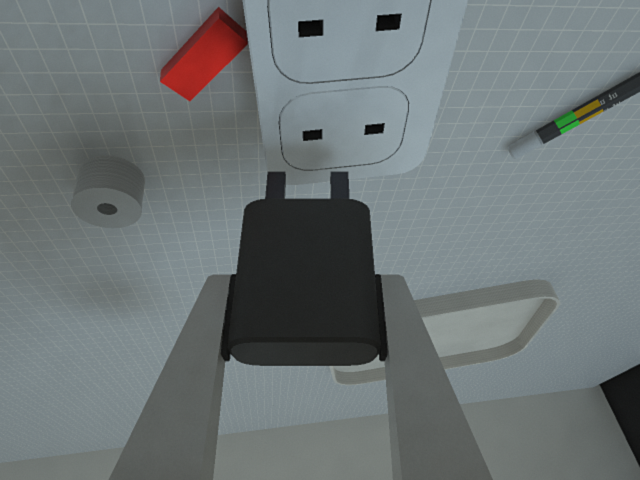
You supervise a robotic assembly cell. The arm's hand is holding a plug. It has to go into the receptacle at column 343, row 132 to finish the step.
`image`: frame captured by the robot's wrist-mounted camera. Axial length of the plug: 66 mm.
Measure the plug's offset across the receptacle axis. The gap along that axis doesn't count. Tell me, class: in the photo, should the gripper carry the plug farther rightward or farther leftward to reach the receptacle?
It should carry it farther rightward.
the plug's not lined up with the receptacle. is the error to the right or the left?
to the left
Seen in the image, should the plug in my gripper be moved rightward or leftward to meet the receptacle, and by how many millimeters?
Rightward, 15 mm
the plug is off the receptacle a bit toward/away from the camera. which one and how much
away, 7 mm
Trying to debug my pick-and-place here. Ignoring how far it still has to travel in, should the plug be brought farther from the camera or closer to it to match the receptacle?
Closer
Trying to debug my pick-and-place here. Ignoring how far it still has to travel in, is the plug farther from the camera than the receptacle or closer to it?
Farther
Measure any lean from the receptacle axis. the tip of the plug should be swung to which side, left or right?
left
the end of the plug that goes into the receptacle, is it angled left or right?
right
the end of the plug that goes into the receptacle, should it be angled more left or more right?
left
